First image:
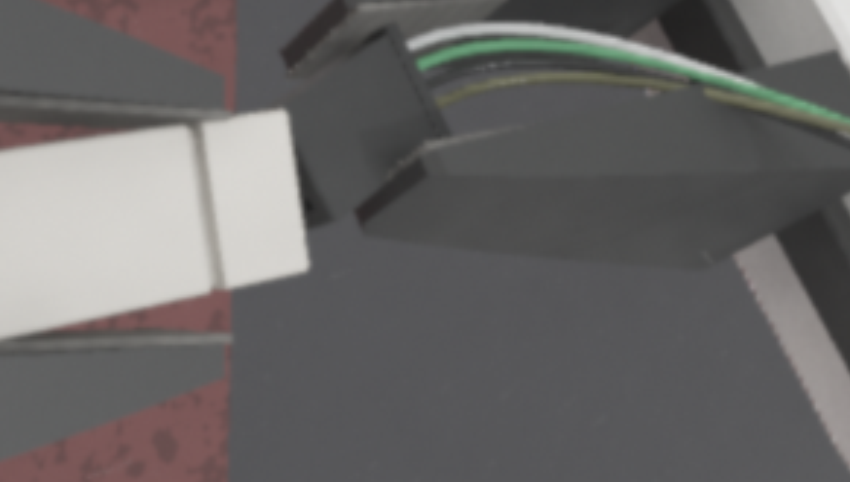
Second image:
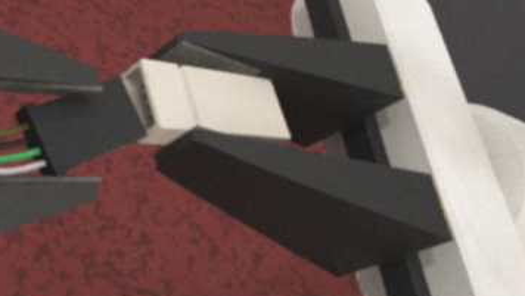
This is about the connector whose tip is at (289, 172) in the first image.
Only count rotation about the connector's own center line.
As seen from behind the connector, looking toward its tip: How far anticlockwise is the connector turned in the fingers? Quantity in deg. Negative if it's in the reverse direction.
+16

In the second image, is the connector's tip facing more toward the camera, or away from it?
Away

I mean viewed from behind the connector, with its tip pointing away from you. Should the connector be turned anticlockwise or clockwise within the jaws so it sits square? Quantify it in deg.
16° clockwise
